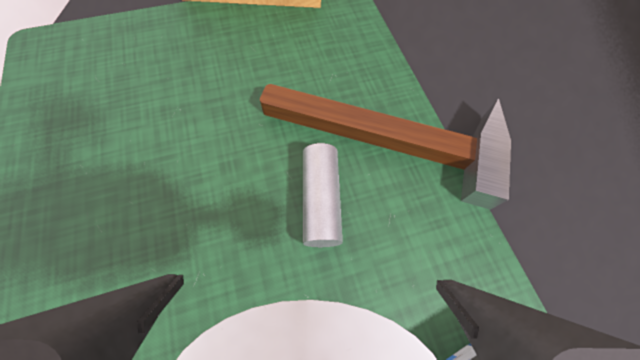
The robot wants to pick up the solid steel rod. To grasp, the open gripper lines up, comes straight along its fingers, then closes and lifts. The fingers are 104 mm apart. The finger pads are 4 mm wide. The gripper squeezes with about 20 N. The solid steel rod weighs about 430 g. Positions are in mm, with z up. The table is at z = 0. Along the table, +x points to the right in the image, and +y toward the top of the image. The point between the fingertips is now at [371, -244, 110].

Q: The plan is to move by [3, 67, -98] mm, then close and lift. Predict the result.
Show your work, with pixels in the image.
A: Open fingertips: [250, 203] and [378, 206]
Their height above the table: 12 mm
Way in: clear.
The fingers overlap it by 23 mm from their tips.
Width at the pads: 30 mm
Once gripped, the pads press on it head-on.
Weight: about 430 g
Center of mass: [321, 194]
The pads can hold that.
Answer: It's held firmly, and lifts cleanly.

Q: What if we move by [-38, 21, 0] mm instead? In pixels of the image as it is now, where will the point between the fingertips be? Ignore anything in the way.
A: [225, 230]

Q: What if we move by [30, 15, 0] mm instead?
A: [379, 245]

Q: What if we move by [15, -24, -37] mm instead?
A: [340, 338]

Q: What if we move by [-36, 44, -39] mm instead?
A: [251, 208]

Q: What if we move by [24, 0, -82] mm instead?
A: [346, 291]

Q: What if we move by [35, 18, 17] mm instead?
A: [402, 230]

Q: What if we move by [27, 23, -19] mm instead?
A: [365, 237]
